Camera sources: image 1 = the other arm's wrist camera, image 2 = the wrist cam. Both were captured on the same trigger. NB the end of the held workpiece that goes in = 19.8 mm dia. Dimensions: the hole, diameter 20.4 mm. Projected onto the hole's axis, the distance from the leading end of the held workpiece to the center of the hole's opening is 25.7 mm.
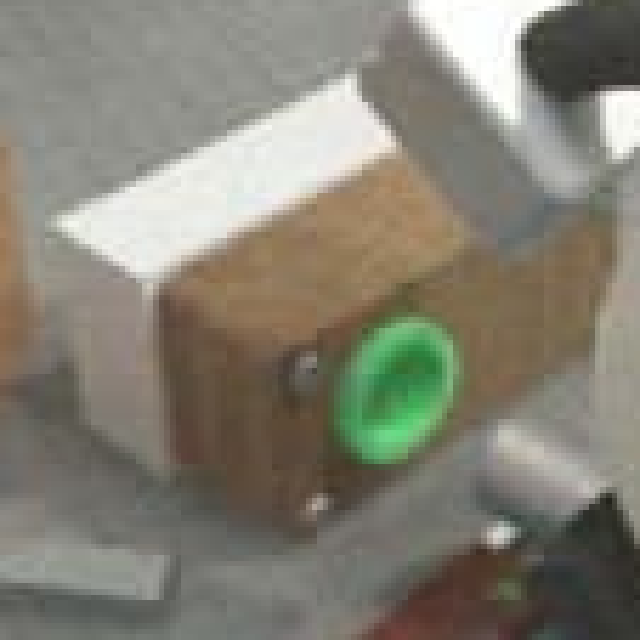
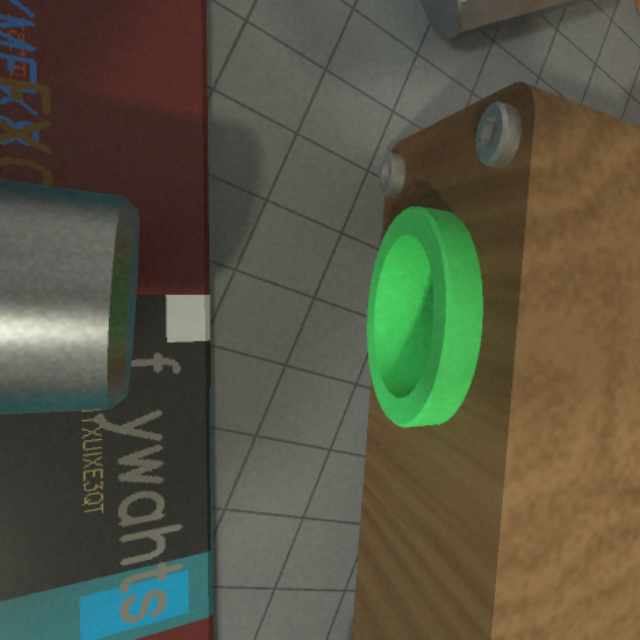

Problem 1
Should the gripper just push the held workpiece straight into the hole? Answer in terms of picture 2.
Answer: Yes. It's lined up and straight, so slide it straight in.
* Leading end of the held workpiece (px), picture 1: [508, 458]
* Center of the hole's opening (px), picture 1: [405, 397]
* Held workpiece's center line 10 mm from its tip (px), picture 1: [551, 484]
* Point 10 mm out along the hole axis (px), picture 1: [444, 420]
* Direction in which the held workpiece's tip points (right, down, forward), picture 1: [-0.71, -0.40, 0.58]
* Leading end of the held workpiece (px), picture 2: [132, 303]
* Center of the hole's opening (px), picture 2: [400, 315]
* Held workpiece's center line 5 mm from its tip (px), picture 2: [59, 299]
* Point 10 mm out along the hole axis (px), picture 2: [313, 311]
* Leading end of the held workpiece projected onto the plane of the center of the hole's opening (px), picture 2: [400, 315]
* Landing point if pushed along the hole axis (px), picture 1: [405, 397]

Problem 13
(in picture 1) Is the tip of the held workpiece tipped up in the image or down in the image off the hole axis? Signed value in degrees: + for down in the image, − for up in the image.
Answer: 0

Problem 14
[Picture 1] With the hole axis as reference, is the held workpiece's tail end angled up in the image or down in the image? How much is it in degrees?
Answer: 0°
